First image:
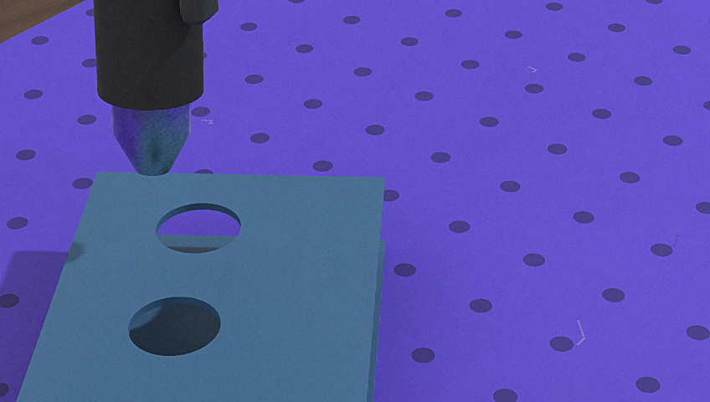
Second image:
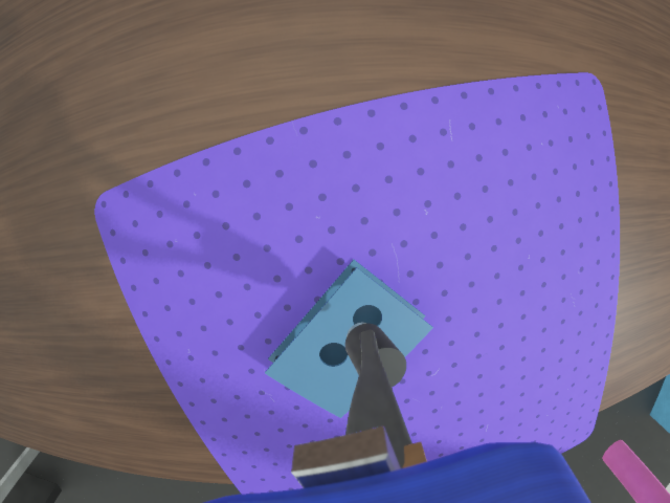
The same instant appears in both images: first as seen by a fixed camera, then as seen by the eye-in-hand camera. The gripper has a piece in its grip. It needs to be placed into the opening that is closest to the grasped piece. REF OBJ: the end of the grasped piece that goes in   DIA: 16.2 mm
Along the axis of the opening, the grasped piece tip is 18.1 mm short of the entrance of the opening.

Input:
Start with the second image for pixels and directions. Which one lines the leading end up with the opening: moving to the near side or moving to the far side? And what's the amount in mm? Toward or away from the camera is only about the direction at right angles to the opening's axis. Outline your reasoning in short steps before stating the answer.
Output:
The second image: leading end at (357, 330), opening at (367, 318)
The first image: leading end at (153, 168), opening at (198, 227)
Let g be the gap along the axis, d the offset away from the second image's camera, and s the offset to the right in the second image
s ≈ -7.8 mm
In the second image it looks 4.7 mm out along the axis: 0.46 g + 0.89 d + 0.04 s = 4.7
In the first image it looks 13.1 mm out along the axis: 0.81 g - 0.43 d + 0.4 s = 13.1
Solving: g = 18.1 mm, d = -3.7 mm
Answer: Far side, 3.7 mm

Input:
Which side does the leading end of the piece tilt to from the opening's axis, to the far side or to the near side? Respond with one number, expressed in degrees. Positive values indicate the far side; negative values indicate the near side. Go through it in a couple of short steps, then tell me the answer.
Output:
Leading end at (357, 330)
10 mm back along its center line: (361, 337)
If it were straight, that would be at (359, 339)
The difference has a component of 1.1 px to the near side
At about 1.59 px/mm, that's 1.1 / 1.59 = 0.7 mm
Its tail end leans asin(0.7 / 10) = 4° that way, so its leading end points to the far side
Answer: 4

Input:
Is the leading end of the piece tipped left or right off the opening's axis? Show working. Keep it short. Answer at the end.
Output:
Leading end at (357, 330)
10 mm back along its center line: (361, 337)
If it were straight, that would be at (359, 339)
The difference has a component of 2.9 px right
At about 1.86 px/mm, that's 2.9 / 1.86 = 1.6 mm
Its tail end leans asin(1.6 / 10) = 9° that way, so its leading end points left
Answer: Left
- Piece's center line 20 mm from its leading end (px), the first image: (150, 78)
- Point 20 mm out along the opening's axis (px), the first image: (191, 150)
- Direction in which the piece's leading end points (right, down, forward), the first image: [-0.03, 0.90, 0.43]
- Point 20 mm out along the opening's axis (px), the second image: (372, 333)
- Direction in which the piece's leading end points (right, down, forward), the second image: [-0.18, -0.14, 0.97]
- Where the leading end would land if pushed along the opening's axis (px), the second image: (353, 316)
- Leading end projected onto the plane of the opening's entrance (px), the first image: (160, 238)

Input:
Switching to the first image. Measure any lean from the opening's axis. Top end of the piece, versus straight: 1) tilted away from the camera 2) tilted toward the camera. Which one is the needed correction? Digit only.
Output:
2

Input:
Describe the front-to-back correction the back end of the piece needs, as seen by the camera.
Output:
Leaning toward the camera

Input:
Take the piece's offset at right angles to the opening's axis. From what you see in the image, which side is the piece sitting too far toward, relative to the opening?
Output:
The left

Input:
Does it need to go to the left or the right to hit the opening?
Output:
right
